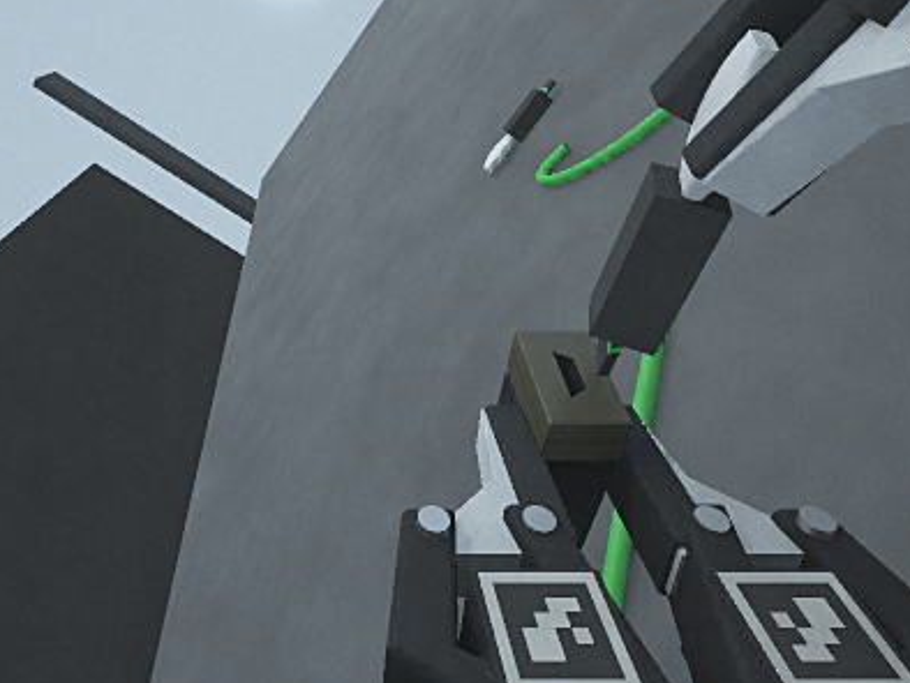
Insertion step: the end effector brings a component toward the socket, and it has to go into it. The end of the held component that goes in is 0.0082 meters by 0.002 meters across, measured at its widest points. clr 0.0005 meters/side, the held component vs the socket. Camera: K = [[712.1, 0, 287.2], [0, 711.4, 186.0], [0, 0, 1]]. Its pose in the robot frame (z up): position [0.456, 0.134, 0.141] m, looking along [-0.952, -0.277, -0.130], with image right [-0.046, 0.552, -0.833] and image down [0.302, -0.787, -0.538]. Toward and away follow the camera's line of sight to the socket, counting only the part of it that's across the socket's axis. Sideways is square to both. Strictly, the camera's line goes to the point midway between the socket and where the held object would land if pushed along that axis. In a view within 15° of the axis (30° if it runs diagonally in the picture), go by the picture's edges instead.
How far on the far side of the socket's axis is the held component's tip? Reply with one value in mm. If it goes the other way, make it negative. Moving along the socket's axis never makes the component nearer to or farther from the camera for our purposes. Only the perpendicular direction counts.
2.8

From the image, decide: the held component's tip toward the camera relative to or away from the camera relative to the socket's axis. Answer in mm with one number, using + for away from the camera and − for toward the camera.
2.8

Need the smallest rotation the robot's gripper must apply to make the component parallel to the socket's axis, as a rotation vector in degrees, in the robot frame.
[6, -1, -1]

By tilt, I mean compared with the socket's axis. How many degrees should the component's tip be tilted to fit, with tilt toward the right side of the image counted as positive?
5.1°

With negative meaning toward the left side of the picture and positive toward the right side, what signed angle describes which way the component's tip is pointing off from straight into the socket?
-5.1°

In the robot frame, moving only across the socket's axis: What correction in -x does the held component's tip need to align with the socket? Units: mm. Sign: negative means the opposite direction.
-0.6

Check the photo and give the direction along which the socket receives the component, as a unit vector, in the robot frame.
[-0.28, -0.81, -0.52]

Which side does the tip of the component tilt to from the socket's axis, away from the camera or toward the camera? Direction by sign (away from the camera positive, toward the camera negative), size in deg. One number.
-3.2

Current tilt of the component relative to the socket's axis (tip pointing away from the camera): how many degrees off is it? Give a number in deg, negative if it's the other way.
-3.2

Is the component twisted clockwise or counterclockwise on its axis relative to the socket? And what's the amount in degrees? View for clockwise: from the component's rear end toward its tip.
21.3° clockwise

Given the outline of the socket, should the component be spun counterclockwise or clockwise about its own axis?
Counterclockwise

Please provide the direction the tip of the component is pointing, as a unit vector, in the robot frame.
[-0.27, -0.86, -0.43]
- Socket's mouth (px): (570, 373)
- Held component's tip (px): (602, 362)
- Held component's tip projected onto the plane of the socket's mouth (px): (598, 371)
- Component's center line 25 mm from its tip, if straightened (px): (643, 245)
